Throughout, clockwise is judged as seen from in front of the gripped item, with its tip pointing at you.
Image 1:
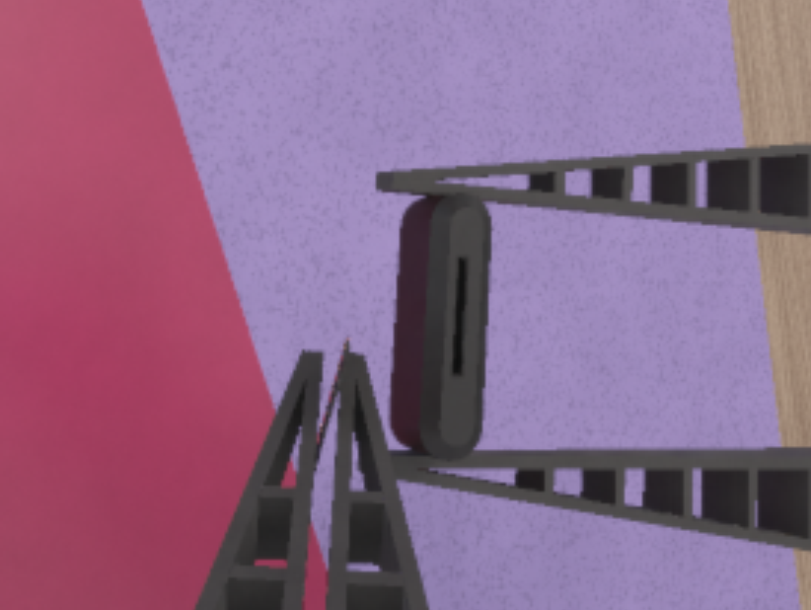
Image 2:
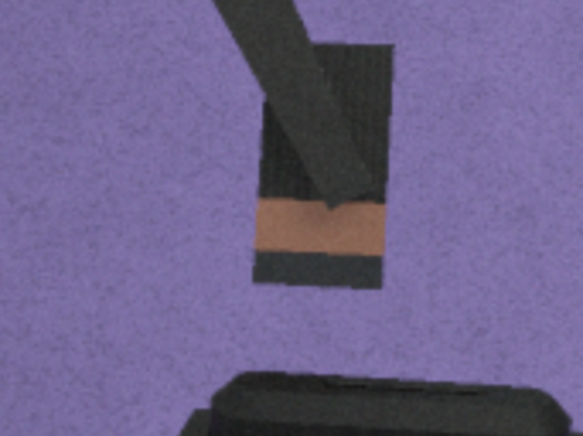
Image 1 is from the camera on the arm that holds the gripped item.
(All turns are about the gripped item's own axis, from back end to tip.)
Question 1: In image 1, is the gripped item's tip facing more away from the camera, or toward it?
away
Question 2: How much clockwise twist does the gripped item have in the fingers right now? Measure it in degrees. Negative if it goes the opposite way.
-12
